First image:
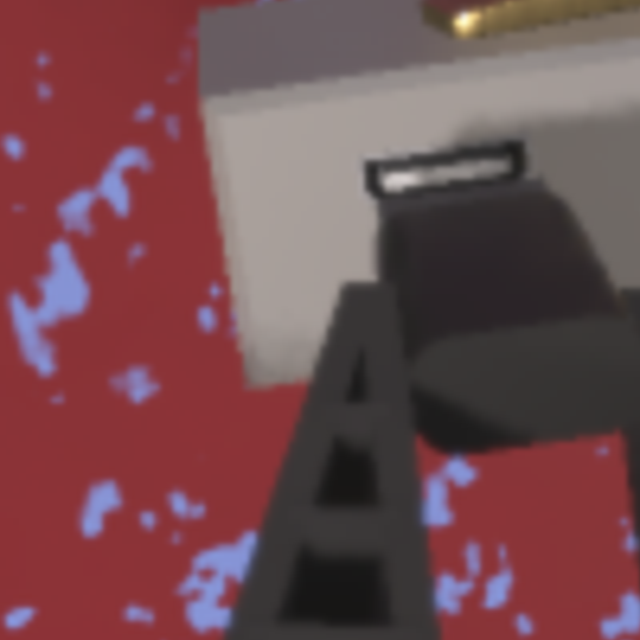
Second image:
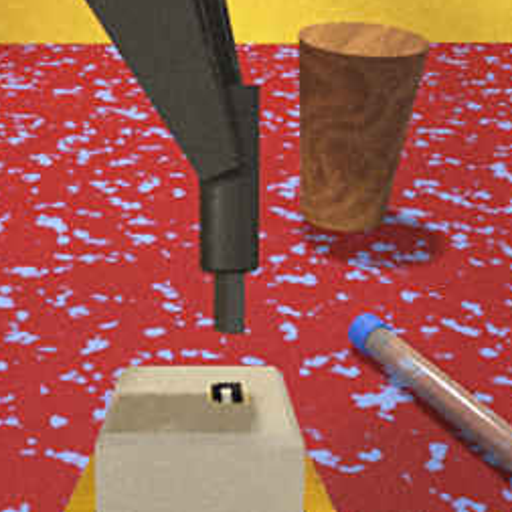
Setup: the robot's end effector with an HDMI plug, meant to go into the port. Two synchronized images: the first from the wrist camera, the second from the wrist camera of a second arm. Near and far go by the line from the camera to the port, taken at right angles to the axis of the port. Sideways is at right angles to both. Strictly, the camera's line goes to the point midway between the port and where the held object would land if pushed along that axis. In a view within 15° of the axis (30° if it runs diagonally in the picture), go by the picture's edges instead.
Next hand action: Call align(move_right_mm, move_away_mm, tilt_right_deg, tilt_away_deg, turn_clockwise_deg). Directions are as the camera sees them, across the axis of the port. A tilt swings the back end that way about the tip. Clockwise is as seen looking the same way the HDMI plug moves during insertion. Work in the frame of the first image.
align(0.0, 0.2, 0, 0, 0)
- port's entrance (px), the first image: [446, 176]
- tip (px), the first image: [461, 213]
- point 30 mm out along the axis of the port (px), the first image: [495, 301]
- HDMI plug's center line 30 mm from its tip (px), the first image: [517, 354]
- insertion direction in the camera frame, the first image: [0.02, -0.43, 0.90]
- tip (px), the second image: [228, 325]
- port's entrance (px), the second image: [226, 392]
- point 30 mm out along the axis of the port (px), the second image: [227, 196]
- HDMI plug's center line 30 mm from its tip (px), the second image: [228, 124]
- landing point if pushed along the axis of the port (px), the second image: [227, 392]
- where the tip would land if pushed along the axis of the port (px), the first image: [446, 174]
